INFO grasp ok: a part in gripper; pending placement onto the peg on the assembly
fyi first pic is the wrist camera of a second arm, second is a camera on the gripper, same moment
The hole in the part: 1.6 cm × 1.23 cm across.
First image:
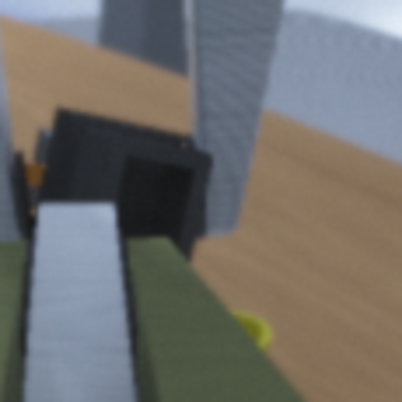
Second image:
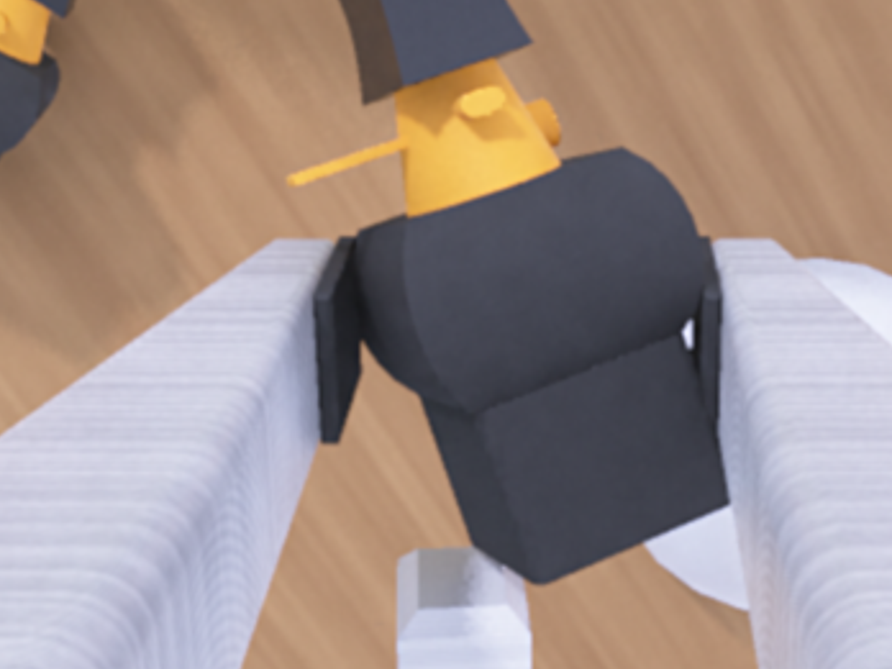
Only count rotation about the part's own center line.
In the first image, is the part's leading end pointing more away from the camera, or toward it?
Toward

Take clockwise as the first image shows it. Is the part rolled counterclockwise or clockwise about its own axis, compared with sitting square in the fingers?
Clockwise
